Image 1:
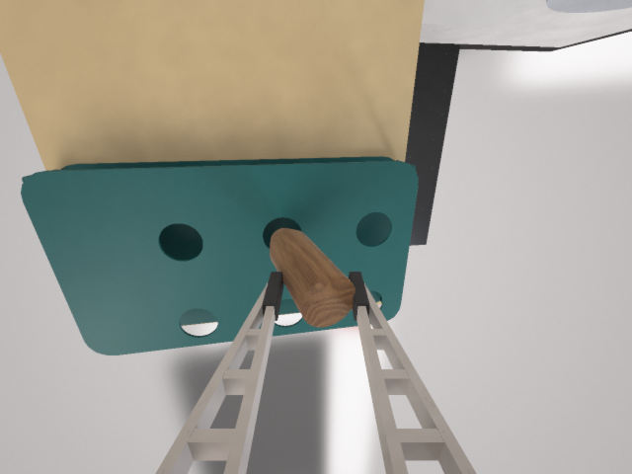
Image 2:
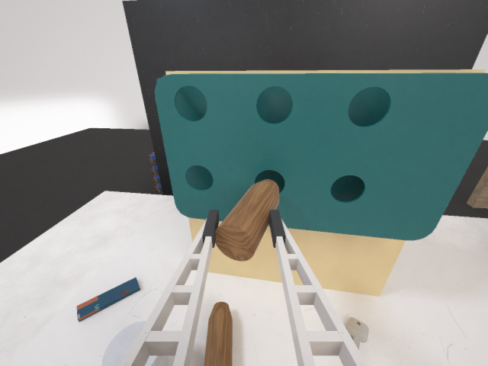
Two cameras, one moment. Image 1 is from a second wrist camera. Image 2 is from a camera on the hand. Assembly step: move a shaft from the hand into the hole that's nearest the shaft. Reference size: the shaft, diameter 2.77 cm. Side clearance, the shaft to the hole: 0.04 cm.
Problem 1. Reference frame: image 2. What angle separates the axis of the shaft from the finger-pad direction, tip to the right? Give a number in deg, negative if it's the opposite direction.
22
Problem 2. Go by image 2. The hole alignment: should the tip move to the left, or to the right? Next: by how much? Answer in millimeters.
0 mm
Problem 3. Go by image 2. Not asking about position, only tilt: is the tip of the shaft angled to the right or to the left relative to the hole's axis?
Right
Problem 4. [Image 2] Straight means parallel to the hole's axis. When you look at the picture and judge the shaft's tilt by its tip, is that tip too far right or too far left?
The tip is too far right.
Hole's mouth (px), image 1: [282, 236]
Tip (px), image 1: [283, 240]
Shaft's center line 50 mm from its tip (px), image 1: [309, 275]
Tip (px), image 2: [269, 188]
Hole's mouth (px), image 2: [269, 183]
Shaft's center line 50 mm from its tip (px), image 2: [249, 219]
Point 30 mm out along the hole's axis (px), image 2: [267, 200]
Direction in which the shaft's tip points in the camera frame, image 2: [0.38, -0.42, 0.82]
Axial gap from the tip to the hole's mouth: 8 mm
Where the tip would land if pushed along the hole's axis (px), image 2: [269, 184]
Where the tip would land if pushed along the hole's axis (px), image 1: [282, 235]
